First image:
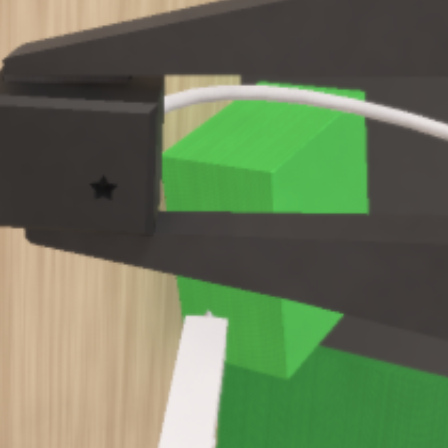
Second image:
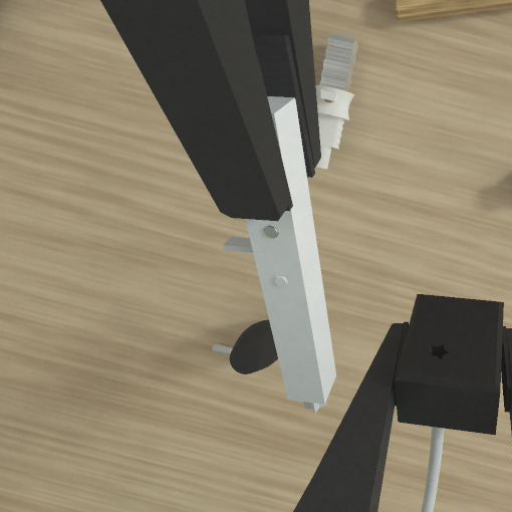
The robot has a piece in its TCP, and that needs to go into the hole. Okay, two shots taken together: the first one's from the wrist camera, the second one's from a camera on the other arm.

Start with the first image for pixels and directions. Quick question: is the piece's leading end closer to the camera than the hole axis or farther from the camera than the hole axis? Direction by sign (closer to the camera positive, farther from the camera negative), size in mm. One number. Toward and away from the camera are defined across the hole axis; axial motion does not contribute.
-18.9
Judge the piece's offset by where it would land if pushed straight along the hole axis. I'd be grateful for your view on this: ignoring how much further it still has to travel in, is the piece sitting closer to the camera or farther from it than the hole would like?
farther
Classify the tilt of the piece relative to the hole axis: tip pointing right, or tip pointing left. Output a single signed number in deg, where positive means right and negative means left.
2.3
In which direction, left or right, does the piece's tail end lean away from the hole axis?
Left
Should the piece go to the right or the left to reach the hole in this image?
The left
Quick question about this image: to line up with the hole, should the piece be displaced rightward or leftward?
It should be displaced leftward.
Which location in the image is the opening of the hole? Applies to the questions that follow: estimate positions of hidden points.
(103, 188)
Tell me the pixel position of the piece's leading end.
(208, 320)
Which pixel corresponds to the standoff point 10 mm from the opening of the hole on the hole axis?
(94, 215)
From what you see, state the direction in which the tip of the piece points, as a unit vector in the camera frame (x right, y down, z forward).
[0.14, -0.47, 0.87]
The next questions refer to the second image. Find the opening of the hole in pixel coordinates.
(438, 351)
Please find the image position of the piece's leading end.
(316, 404)
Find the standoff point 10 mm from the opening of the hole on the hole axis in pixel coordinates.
(438, 318)
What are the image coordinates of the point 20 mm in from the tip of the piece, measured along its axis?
(301, 327)
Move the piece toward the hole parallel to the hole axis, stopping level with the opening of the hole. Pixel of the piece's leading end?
(317, 409)
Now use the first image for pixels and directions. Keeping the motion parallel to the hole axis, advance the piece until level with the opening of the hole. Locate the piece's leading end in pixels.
(208, 316)
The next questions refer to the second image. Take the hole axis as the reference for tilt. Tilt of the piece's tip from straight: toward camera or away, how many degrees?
Toward, 2.0°
